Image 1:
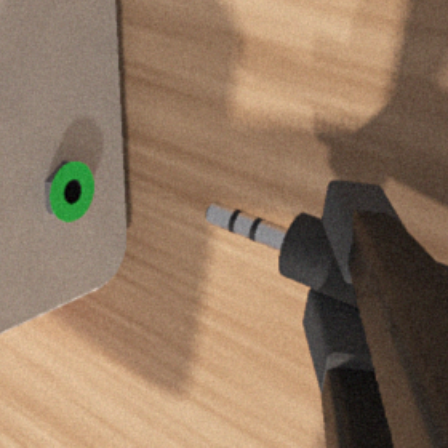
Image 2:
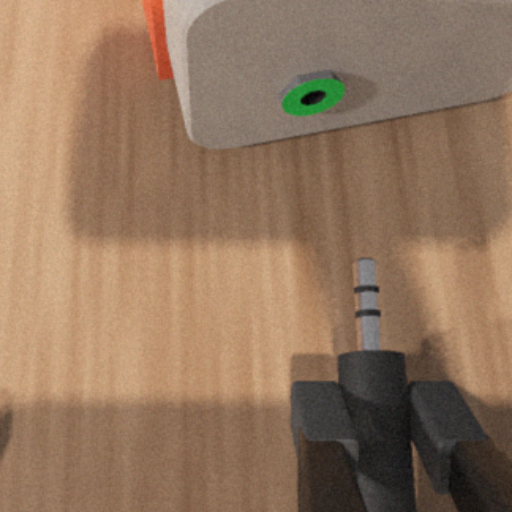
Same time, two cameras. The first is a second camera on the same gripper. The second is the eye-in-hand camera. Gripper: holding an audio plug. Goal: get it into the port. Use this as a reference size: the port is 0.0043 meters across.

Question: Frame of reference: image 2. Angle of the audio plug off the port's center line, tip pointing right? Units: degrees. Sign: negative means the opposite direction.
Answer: 13

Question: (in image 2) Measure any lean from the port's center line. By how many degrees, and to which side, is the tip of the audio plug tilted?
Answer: 13° to the right

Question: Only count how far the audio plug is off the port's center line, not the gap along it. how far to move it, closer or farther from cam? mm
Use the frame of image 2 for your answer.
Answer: closer, 2 mm

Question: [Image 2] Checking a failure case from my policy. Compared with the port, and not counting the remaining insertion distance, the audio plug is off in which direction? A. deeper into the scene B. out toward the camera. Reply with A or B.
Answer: A

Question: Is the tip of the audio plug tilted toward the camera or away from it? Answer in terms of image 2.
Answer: toward

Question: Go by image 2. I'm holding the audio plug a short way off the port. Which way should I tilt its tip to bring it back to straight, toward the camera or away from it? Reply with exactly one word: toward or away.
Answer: away

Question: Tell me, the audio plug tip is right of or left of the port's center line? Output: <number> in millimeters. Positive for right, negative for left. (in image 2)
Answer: 0
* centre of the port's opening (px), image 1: (72, 191)
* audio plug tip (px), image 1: (209, 211)
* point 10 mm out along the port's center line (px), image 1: (116, 201)
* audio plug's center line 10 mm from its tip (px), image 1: (269, 234)
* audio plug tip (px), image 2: (364, 259)
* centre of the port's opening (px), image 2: (313, 97)
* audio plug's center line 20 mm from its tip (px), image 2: (373, 399)
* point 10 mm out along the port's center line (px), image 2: (330, 152)
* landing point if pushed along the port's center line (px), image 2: (316, 104)
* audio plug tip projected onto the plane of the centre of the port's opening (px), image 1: (81, 184)

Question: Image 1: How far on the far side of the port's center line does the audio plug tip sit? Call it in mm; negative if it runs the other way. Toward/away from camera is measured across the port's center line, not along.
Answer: 2

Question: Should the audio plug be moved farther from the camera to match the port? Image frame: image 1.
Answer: No
